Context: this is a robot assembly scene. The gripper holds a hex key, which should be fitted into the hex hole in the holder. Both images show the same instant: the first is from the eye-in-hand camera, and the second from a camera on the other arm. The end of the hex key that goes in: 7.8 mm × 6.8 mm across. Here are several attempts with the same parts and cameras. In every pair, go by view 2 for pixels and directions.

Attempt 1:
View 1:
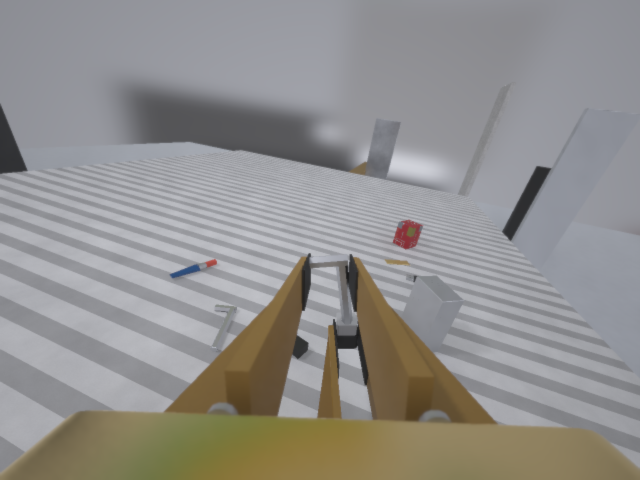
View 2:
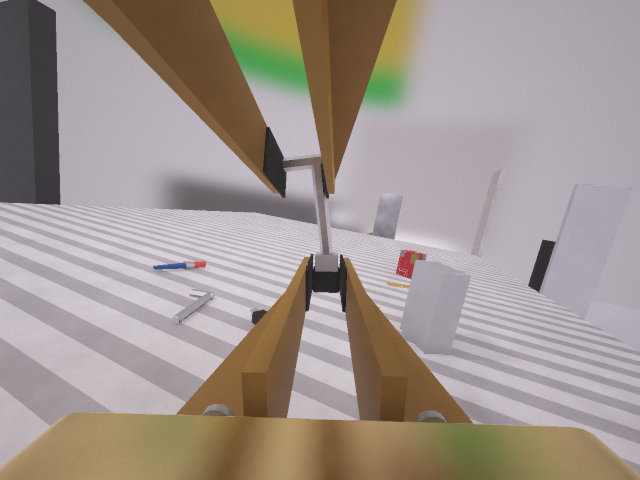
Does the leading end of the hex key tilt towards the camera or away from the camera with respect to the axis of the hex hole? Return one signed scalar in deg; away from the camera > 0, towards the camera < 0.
4

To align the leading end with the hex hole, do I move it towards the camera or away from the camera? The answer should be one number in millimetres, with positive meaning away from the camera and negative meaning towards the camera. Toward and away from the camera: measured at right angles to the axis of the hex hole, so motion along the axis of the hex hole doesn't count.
2.8
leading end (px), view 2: (326, 253)
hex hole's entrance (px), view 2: (326, 253)
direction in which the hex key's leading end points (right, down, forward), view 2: [0.10, 0.96, 0.24]
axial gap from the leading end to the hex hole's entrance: 0.5 mm

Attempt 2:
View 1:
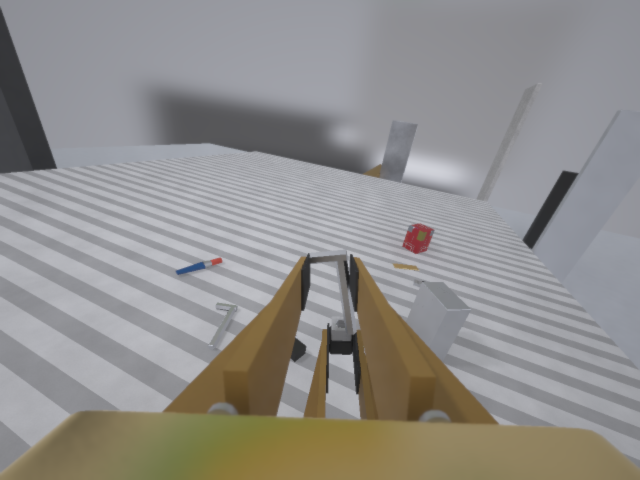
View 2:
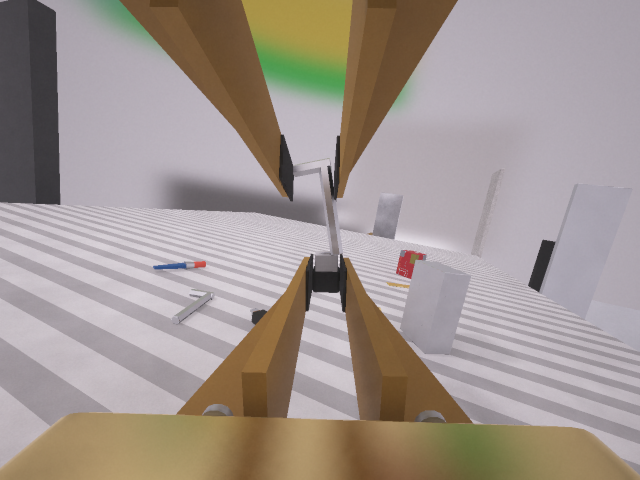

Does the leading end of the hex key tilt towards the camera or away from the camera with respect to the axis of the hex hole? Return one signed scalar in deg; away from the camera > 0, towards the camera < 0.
-12

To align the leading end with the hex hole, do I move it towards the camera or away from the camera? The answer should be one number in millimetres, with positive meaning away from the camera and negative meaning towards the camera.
8.5
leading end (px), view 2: (337, 254)
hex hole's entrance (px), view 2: (326, 253)
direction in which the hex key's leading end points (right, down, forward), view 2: [0.14, 0.99, -0.02]
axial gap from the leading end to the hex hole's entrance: 1.0 mm

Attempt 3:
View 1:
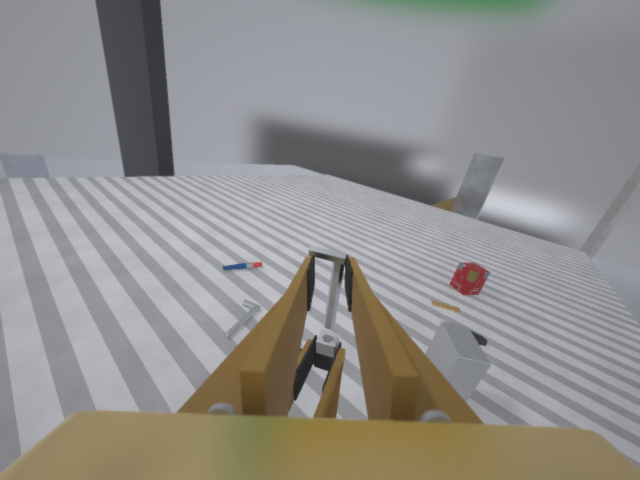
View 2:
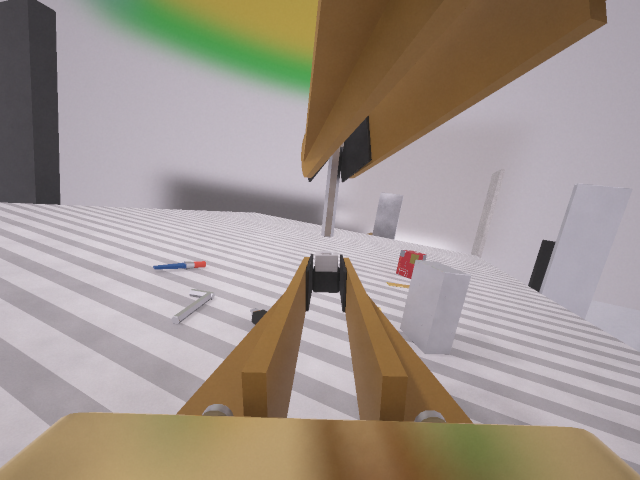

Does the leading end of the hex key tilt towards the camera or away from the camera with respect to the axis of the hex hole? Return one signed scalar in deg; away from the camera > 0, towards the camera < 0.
0

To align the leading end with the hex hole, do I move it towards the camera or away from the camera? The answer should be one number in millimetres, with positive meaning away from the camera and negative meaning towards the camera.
-0.1
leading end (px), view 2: (327, 236)
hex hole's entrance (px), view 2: (326, 253)
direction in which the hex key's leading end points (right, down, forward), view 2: [-0.10, 0.98, 0.19]
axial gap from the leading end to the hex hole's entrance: 11.0 mm

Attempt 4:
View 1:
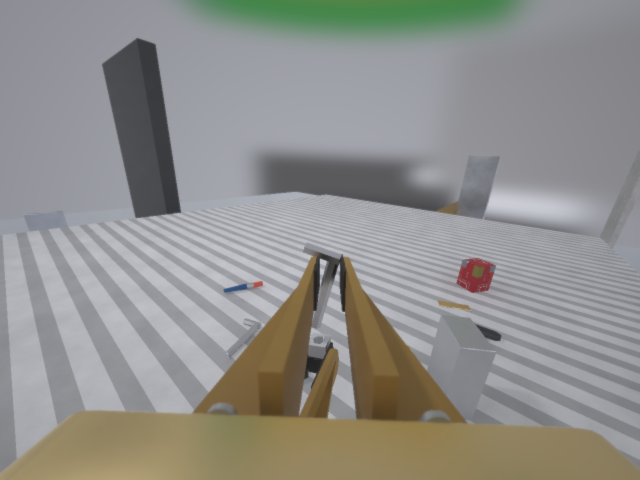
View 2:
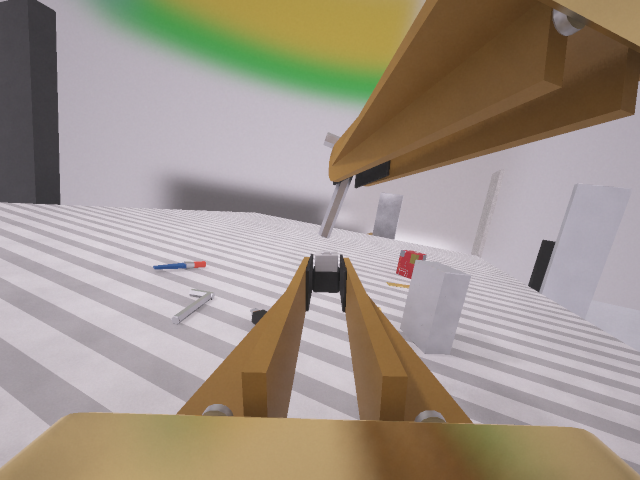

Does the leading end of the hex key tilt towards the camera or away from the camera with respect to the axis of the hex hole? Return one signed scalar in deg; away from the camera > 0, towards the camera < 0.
0

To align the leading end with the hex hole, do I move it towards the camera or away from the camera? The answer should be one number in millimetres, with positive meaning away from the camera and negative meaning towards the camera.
-1.5
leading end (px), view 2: (323, 236)
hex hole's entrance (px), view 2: (326, 253)
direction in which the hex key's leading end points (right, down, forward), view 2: [-0.35, 0.92, 0.18]
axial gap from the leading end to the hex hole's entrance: 10.7 mm

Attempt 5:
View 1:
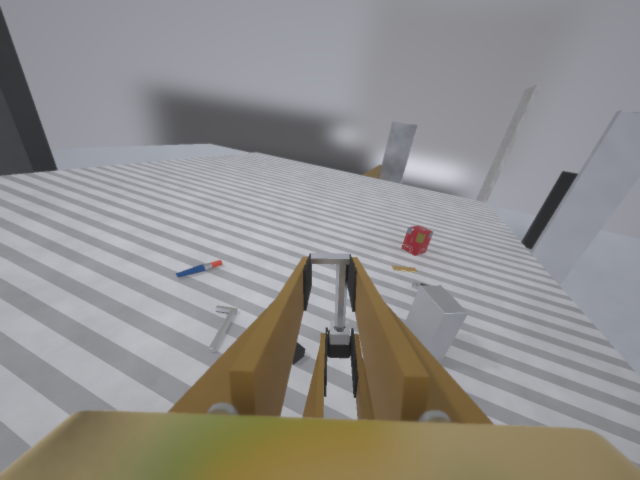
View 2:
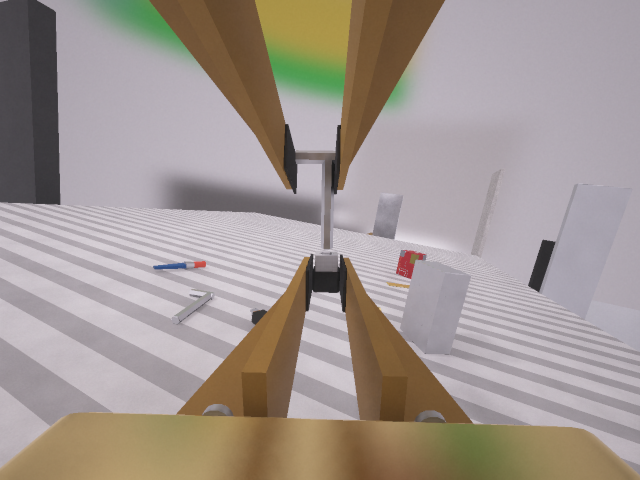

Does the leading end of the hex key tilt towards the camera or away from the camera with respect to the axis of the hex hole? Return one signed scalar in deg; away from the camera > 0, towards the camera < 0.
0

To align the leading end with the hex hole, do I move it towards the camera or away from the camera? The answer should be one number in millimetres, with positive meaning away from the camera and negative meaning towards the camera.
0.0
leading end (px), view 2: (326, 248)
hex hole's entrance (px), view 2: (326, 253)
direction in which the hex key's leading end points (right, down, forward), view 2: [-0.02, 0.98, 0.19]
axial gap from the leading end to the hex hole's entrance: 3.1 mm
